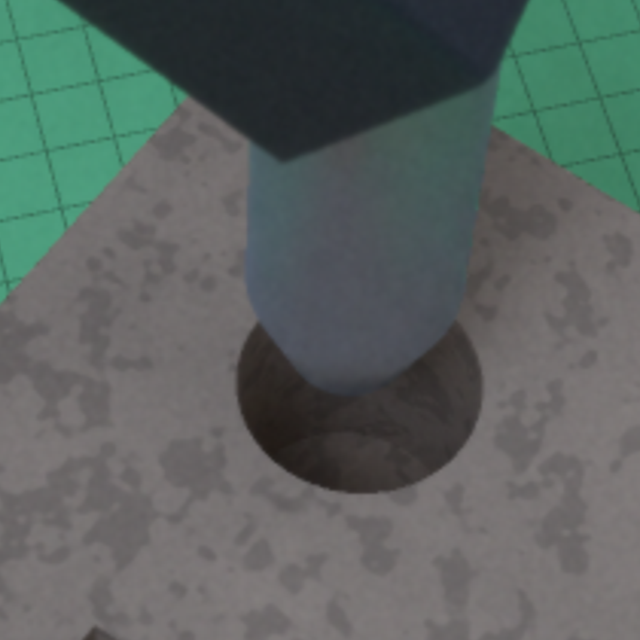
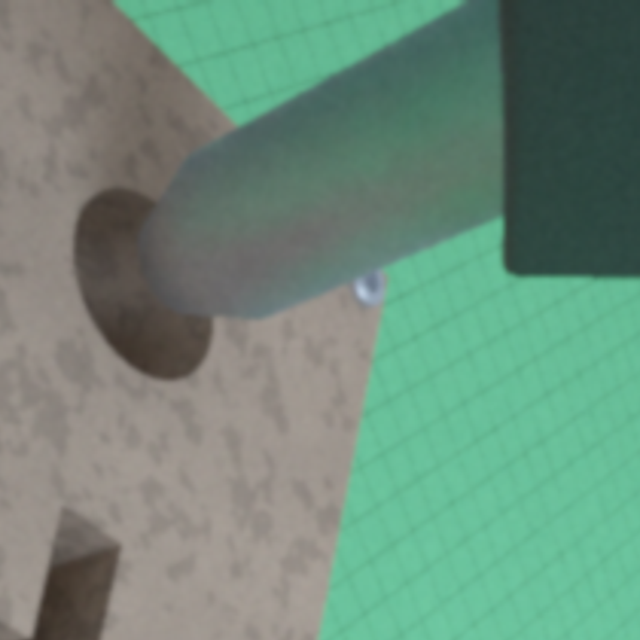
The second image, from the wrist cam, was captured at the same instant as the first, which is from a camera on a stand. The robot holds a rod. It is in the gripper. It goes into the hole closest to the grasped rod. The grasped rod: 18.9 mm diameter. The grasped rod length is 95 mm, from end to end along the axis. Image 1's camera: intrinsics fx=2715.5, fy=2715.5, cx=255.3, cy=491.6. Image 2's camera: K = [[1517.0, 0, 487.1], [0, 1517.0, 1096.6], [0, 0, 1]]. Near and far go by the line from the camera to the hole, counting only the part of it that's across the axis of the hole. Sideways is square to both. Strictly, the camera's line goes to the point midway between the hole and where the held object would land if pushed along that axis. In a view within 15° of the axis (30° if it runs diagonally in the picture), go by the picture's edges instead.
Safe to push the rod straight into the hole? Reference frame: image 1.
Yes. It's lined up and straight, so slide it straight in.
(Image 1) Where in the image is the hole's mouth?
(359, 383)
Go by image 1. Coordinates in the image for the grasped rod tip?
(349, 341)
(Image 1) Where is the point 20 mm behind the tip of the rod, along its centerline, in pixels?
(360, 221)
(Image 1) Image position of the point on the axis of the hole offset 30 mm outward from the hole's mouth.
(378, 206)
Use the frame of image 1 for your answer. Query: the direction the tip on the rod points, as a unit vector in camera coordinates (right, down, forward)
[-0.02, 0.45, 0.89]
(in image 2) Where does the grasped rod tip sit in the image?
(173, 265)
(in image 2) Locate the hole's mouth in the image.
(146, 286)
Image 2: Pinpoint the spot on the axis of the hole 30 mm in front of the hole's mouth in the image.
(314, 206)
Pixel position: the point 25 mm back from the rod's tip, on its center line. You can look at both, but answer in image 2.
(316, 195)
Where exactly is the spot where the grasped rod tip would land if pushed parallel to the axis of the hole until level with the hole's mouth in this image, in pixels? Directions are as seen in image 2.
(137, 282)
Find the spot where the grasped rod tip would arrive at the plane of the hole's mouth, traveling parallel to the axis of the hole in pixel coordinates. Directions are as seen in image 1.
(345, 378)
